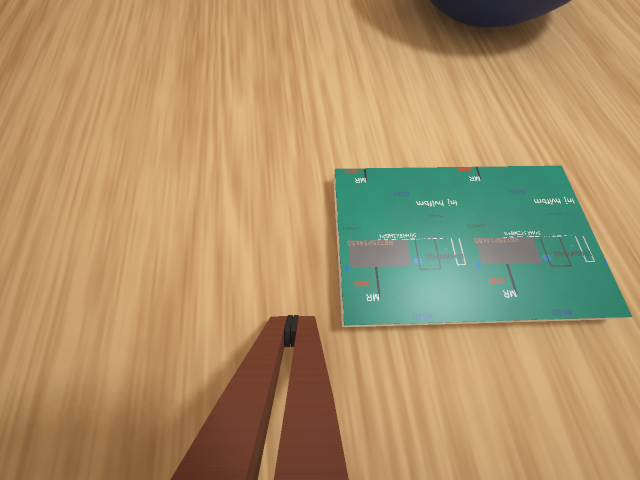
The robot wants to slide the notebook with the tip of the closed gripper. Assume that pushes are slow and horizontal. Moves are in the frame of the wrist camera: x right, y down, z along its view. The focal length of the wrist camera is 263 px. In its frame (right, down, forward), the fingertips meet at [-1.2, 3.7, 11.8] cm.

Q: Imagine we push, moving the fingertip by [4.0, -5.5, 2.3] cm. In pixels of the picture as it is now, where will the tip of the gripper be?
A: [371, 207]

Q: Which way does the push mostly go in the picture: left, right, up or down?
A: up

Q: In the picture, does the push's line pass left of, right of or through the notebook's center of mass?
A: Left of it

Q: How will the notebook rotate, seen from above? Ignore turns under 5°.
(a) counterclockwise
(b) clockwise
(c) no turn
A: b

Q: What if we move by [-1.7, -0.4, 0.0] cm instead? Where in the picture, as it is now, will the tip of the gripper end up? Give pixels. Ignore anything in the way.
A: [255, 313]
